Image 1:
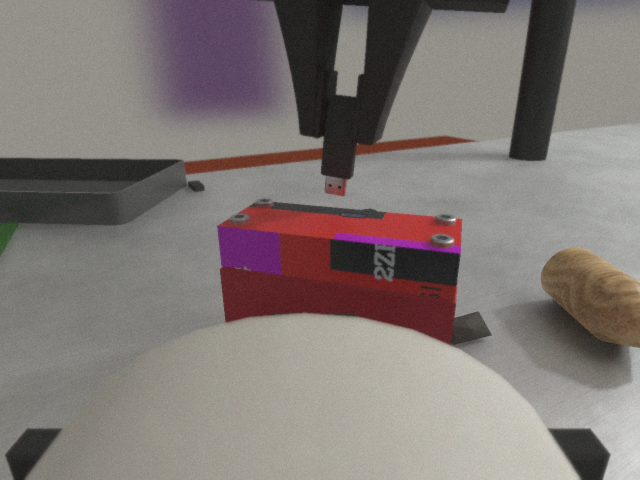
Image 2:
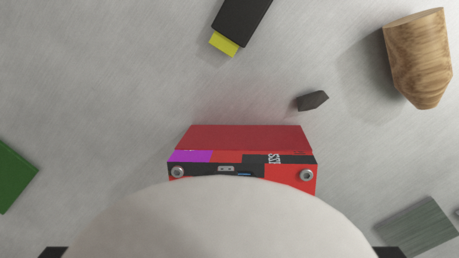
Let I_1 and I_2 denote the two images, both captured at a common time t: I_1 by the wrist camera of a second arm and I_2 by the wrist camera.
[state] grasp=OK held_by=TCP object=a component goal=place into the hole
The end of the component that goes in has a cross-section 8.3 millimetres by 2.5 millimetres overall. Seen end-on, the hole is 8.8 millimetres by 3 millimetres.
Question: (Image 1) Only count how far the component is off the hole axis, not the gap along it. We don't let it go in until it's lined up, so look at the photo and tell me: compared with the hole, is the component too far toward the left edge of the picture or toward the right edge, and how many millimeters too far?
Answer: Toward the left edge, 6.8 mm

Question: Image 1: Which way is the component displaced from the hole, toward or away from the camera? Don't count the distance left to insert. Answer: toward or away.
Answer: away

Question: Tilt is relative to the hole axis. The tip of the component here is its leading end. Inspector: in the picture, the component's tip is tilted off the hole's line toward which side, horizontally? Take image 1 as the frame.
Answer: Left

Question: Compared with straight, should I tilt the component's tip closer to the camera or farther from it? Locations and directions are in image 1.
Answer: Closer to the camera.
